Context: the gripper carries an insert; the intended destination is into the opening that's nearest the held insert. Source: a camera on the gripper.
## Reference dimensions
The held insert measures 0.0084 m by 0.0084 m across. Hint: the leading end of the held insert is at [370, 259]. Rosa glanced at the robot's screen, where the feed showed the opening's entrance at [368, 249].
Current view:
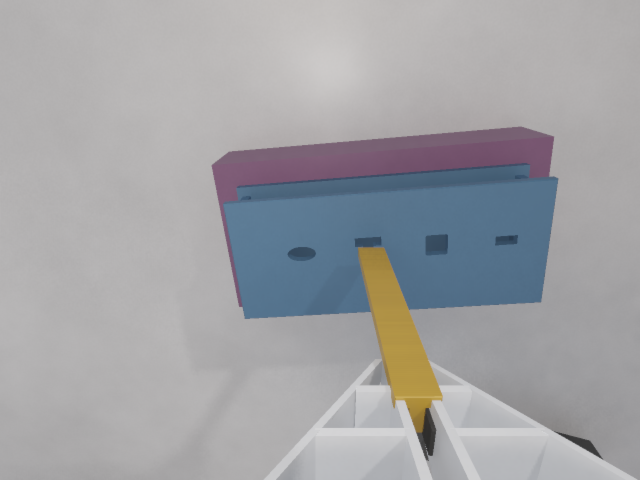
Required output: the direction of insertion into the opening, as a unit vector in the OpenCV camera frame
[0.04, -0.38, 0.92]

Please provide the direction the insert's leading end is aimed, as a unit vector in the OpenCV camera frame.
[-0.01, -0.37, 0.93]

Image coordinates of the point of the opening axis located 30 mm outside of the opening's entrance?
[377, 295]

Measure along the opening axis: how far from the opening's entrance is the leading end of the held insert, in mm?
7.5 mm

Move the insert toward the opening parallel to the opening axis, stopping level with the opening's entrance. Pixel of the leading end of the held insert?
[368, 249]

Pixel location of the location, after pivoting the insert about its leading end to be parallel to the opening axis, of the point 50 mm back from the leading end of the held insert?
[390, 364]

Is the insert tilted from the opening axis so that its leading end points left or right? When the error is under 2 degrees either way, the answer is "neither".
left

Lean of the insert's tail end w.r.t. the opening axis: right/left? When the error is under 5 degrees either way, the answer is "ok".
ok
